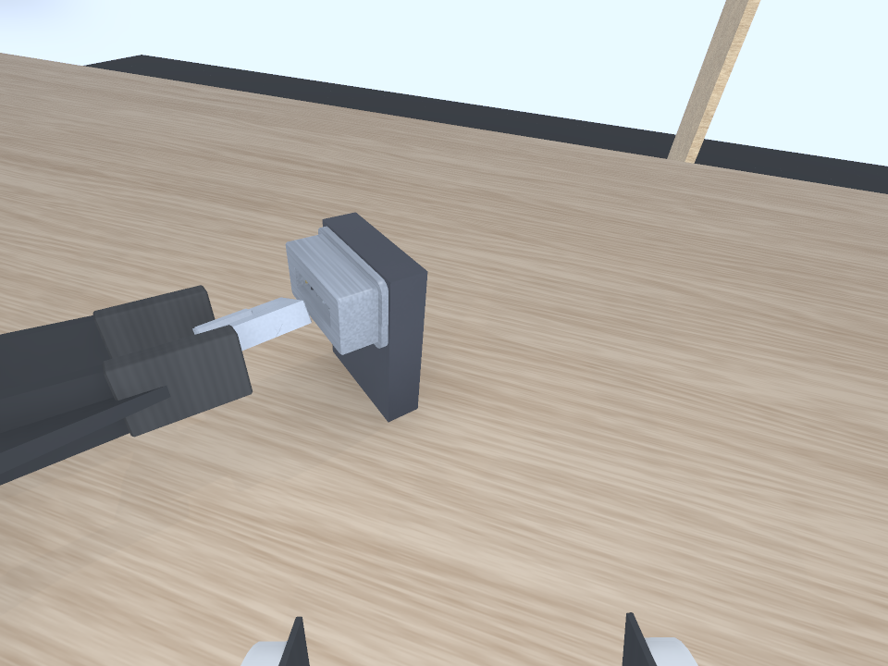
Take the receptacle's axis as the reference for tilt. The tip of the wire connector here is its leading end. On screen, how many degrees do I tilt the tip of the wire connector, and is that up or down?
4.1°, down
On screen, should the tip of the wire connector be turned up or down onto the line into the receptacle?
down
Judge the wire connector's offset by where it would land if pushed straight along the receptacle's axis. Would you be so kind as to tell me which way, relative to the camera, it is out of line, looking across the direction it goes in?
Away from the camera
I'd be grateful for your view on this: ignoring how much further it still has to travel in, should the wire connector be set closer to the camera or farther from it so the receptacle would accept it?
closer
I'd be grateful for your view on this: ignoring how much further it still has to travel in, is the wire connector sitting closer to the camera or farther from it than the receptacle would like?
farther
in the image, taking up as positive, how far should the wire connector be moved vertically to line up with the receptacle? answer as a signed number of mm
+2.0 mm
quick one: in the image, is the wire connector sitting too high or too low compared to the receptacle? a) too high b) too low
b
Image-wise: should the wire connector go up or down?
Up
